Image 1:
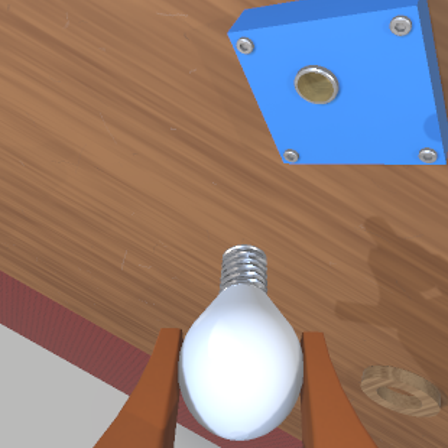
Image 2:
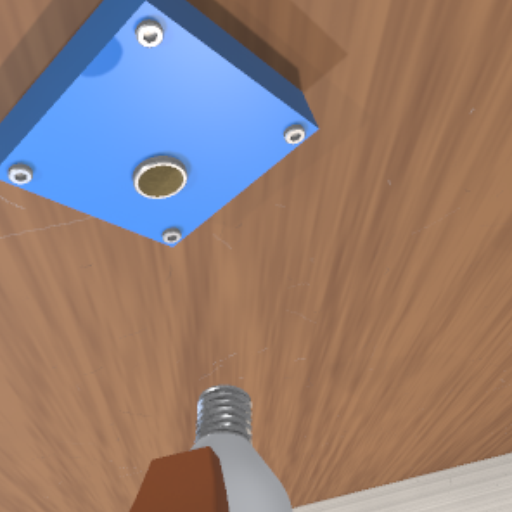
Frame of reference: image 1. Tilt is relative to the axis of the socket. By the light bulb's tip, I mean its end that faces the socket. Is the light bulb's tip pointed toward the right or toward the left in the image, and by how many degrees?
Toward the left, 18°
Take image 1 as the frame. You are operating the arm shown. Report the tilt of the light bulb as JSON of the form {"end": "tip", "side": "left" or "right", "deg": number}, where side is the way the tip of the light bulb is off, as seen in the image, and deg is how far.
{"end": "tip", "side": "left", "deg": 18}
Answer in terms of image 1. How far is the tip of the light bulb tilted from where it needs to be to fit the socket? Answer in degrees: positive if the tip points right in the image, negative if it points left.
-18°
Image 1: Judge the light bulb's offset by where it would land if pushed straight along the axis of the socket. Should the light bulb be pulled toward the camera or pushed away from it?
pulled
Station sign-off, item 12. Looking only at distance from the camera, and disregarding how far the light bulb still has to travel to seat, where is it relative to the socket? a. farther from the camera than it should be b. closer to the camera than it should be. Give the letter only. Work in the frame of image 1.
a
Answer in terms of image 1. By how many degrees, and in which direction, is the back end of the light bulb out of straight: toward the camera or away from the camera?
11°, toward the camera
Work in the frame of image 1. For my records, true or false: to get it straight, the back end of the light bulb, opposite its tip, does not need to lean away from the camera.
False
